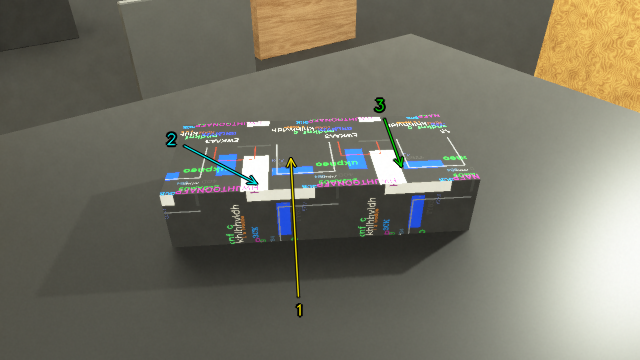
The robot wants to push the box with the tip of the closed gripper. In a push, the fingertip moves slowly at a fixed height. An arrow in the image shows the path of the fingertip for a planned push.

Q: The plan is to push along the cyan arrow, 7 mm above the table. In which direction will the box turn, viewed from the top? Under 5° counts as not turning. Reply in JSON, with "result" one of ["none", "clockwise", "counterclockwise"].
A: {"result": "counterclockwise"}
